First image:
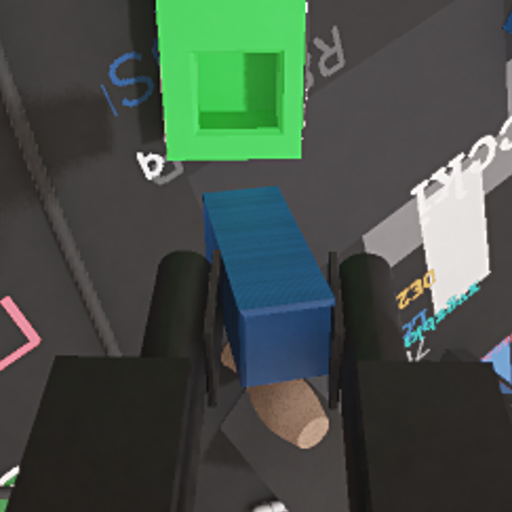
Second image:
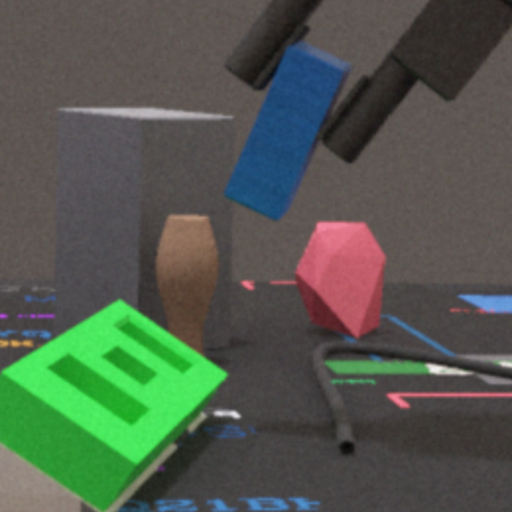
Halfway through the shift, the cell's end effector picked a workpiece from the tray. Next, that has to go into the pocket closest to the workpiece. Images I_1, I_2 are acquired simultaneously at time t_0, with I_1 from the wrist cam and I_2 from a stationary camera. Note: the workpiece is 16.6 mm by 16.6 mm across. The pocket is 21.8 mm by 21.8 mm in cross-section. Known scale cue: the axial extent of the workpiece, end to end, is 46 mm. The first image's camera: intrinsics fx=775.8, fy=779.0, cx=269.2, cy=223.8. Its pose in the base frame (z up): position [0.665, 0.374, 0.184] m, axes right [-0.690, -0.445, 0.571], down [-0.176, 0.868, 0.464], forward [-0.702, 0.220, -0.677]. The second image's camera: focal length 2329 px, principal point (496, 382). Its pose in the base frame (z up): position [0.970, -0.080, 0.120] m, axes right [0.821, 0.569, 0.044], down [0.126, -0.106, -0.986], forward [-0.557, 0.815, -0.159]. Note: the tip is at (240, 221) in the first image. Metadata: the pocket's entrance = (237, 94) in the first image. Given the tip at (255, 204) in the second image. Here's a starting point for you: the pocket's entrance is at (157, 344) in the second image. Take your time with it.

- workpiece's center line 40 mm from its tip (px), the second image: (312, 74)
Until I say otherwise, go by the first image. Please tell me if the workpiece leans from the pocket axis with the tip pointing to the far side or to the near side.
far side
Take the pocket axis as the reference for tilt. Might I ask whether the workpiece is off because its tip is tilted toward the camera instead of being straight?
No
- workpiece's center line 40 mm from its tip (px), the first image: (280, 326)
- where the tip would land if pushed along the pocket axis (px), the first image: (238, 125)
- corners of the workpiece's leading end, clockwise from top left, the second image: (225, 197), (236, 189), (284, 212), (274, 220)
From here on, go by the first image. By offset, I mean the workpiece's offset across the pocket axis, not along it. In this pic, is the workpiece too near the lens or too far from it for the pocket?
Too far
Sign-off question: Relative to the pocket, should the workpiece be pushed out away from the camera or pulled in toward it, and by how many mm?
In toward the camera, 9.3 mm
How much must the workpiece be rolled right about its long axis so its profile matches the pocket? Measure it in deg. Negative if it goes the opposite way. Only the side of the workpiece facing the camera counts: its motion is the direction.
0
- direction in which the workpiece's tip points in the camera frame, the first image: [-0.21, -0.47, 0.85]
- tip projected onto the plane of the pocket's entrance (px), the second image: (163, 340)
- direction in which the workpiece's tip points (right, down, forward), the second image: [-0.42, 0.87, 0.25]
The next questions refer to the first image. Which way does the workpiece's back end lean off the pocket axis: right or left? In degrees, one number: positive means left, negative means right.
-10
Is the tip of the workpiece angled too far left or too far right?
Too far left
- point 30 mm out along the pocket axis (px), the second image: (217, 256)
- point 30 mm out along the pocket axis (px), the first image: (239, 148)
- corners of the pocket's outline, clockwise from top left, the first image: (194, 55), (279, 54), (278, 130), (198, 131)
